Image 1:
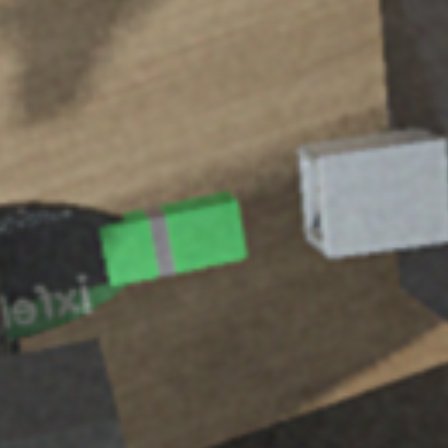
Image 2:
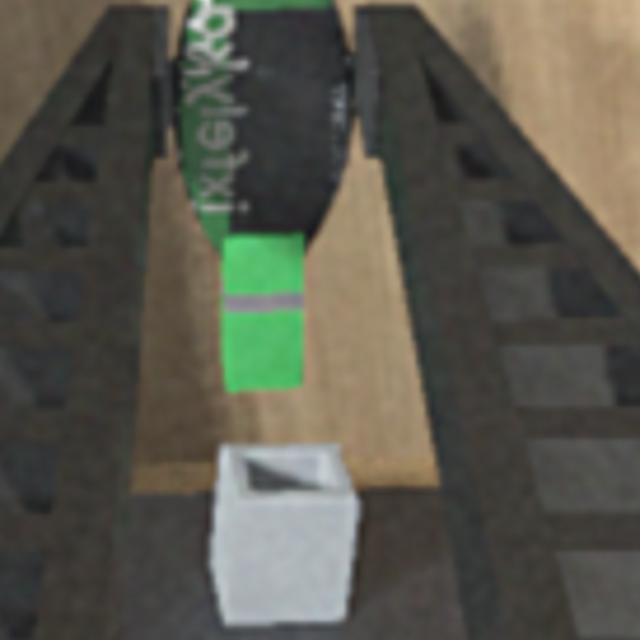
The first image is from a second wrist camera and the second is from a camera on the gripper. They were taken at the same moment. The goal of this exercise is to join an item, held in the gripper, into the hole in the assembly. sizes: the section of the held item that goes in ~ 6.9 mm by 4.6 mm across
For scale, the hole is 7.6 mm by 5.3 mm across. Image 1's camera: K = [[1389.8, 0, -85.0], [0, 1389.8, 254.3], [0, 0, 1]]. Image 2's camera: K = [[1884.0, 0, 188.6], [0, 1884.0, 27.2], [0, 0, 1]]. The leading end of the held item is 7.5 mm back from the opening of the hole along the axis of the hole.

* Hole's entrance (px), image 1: (311, 200)
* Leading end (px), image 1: (238, 223)
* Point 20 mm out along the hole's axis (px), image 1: (131, 225)
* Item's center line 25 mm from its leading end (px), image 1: (23, 268)
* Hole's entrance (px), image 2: (289, 470)
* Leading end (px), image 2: (262, 377)
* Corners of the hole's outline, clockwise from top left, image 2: (243, 454), (323, 452), (335, 487), (253, 489)
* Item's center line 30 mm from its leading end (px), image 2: (262, 75)
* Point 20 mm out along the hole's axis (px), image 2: (309, 280)
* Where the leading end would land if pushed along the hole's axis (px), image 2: (255, 445)
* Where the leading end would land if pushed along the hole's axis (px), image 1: (304, 214)
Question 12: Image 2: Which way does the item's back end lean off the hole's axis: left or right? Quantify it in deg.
Left, 4.7°
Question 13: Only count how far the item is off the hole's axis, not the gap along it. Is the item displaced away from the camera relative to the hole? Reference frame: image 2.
Yes
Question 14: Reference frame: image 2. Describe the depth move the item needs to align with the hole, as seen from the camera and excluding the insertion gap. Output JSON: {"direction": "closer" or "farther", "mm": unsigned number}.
{"direction": "closer", "mm": 3.4}
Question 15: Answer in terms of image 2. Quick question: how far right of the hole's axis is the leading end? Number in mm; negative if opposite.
-3.3
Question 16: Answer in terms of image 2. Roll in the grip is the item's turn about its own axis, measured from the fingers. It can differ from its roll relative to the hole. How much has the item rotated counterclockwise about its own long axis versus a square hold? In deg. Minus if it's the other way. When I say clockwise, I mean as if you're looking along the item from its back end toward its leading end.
4.0
